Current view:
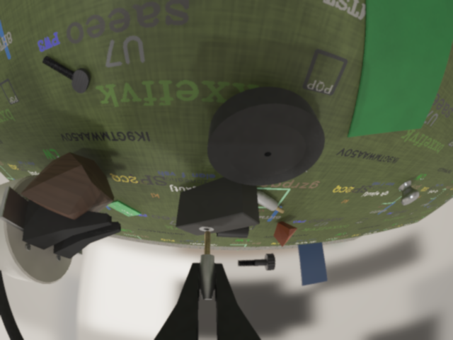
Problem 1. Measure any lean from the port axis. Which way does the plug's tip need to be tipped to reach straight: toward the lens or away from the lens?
Toward the lens, by 6°.

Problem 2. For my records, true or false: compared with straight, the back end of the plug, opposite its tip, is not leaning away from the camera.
True

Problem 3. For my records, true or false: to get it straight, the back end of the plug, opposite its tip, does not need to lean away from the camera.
False
